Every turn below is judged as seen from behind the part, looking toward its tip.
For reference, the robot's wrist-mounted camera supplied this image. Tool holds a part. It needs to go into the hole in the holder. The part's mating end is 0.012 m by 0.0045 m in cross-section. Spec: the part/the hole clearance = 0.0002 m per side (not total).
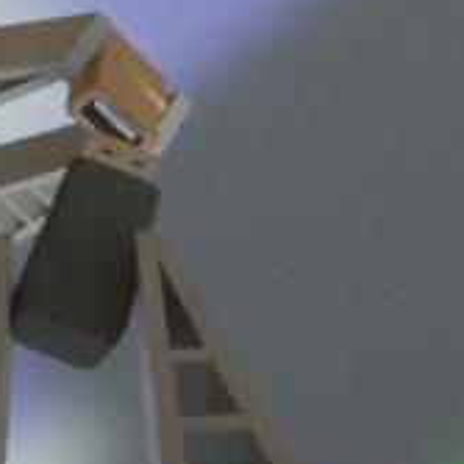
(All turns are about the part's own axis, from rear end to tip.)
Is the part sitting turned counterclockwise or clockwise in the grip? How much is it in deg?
21° clockwise
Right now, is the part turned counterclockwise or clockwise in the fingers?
clockwise
